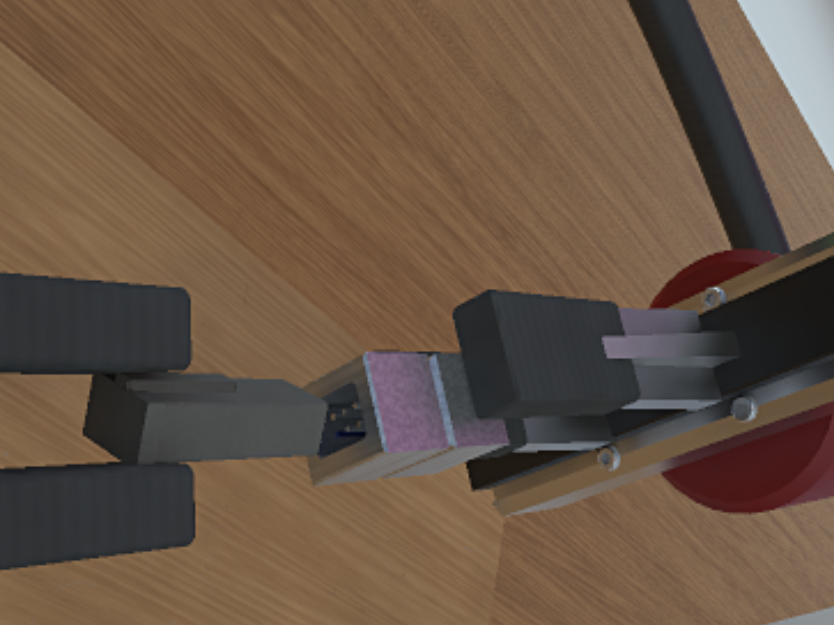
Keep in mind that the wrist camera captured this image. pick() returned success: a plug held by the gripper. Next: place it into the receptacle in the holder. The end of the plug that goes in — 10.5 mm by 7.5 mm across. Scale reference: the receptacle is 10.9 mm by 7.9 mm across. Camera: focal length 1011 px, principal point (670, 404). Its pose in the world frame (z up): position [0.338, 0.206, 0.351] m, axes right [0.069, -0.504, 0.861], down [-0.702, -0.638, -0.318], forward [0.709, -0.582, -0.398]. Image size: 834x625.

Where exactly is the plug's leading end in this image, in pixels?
(300, 416)
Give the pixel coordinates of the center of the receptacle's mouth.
(336, 420)
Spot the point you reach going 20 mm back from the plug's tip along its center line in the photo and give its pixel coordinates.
(153, 418)
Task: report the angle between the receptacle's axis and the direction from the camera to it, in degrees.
53°
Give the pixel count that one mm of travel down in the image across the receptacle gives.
7.4
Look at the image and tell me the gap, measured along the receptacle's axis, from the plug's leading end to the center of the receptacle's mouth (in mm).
4 mm
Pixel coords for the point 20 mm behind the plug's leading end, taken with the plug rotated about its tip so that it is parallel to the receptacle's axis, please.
(150, 422)
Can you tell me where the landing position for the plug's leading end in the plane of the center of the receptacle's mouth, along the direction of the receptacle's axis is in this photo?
(323, 416)
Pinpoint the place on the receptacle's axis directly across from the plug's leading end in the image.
(313, 421)
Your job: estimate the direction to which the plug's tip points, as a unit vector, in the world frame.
[0.63, -0.76, 0.14]
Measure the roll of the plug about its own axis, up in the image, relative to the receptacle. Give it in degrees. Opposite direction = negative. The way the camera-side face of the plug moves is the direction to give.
-36
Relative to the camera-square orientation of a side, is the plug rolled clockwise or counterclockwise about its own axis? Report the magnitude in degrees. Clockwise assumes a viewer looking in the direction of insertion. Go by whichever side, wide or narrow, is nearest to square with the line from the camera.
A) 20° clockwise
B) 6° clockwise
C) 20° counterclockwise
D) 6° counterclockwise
A
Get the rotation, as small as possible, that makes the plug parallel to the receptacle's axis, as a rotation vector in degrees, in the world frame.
[-2, -1, 1]
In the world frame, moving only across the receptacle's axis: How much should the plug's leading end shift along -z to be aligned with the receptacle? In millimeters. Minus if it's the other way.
-2
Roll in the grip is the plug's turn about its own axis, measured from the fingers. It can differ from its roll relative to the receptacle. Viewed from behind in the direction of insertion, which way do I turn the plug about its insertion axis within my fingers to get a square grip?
Anticlockwise
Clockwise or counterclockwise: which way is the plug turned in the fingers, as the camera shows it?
clockwise
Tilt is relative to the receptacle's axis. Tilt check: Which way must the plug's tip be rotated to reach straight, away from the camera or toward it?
The tip must be rotated 2° toward the camera.
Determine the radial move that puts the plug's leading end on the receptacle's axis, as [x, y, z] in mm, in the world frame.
[-1.4, -0.6, 2.4]
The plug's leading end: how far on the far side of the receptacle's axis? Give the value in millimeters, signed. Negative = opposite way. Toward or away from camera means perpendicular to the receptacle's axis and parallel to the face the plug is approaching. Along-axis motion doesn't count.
3
